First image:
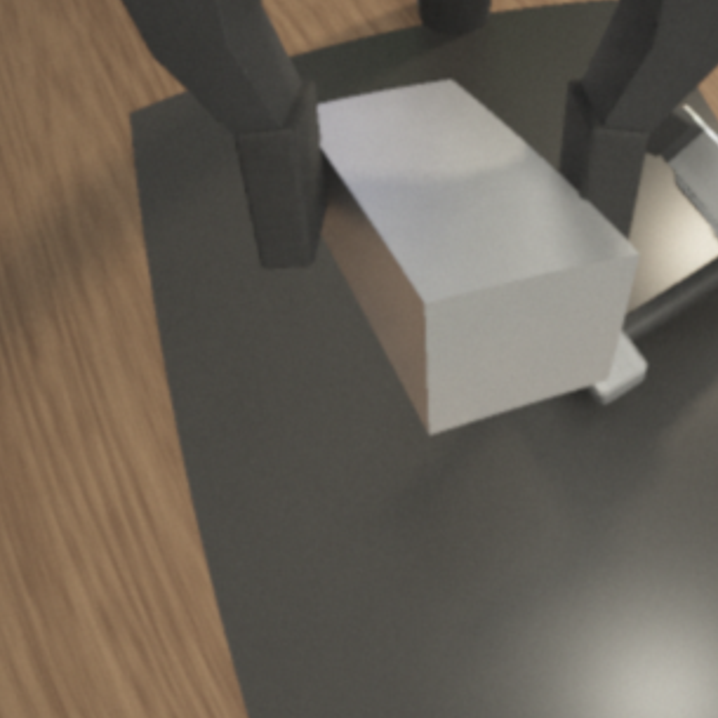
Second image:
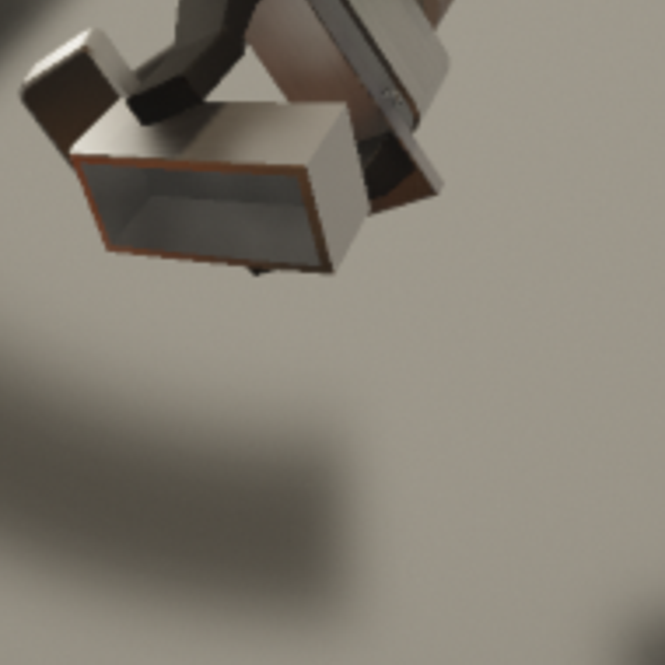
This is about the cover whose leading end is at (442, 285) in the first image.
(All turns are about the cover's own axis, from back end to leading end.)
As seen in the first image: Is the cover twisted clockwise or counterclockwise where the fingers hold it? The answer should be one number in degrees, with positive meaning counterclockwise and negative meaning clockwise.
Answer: 23

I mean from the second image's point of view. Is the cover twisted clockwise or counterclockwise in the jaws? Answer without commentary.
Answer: clockwise

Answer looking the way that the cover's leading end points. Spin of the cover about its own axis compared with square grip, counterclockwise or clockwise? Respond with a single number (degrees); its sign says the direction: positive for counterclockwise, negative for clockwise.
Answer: 23

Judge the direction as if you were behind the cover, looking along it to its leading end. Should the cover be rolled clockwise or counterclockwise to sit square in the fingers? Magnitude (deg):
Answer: 23 degrees clockwise
